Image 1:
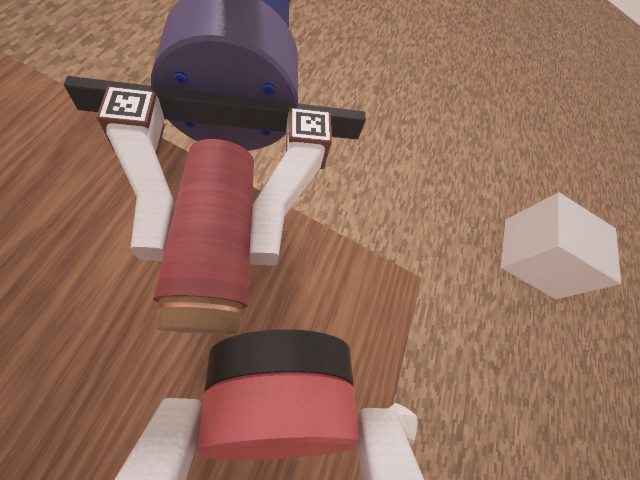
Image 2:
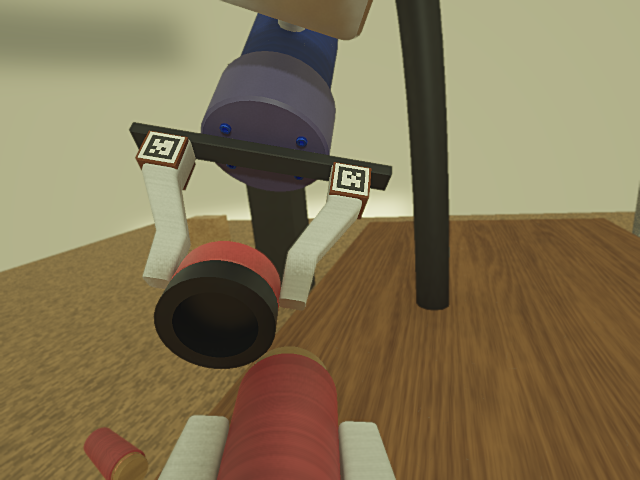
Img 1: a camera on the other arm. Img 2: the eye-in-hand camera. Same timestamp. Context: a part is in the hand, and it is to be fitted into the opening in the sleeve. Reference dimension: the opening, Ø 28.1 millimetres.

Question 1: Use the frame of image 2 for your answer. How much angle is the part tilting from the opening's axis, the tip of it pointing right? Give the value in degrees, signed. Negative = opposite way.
+4

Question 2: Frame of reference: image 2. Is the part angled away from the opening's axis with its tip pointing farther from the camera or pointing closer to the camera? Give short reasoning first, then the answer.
If it were straight, the part would be seen about 50° from end-on
It's seen about 33° from end-on
Its tail end leans 50 - 33 = 17° closer to the camera, so its tip points farther from the camera
Answer: farther

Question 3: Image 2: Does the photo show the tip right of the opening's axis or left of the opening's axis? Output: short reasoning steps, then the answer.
Tip at (289, 381), opening at (215, 326)
Gap along the axis ≈ 11.2 mm
Pushed straight in, it lands at (290, 354)
Its miss has a component of 79.0 px right
Scale that way ≈ 2.96 px/mm
Offset = 79.0 / 2.96 = 26.7 mm
Answer: right

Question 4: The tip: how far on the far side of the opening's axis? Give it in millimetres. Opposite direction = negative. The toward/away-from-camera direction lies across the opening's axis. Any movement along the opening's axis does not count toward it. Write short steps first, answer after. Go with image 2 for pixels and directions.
Image 2: tip at (289, 381), opening at (215, 326)
Image 1: tip at (198, 331), opening at (281, 355)
Let g be the gap along the axis, d the offset away from image 2's camera, and s the offset to the right in image 2
s ≈ 26.7 mm
In image 2 it looks 10.3 mm out along the axis: 0.69 g + 0.71 d - 0.11 s = 10.3
In image 1 it looks 8.0 mm out along the axis: 0.95 g - 0.3 d - 0.01 s = 8.0
Solving: g = 11.2 mm, d = 7.8 mm
Answer: +7.8

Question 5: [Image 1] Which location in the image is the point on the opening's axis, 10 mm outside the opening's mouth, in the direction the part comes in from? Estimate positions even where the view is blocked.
(281, 322)

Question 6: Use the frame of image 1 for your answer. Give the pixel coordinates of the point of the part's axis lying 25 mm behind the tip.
(208, 255)

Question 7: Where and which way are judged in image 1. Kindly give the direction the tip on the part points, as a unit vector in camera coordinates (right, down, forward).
[-0.03, 0.94, -0.33]

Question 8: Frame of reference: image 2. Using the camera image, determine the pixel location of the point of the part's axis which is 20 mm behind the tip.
(285, 425)

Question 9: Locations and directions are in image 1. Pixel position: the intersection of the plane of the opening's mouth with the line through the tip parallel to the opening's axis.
(192, 367)
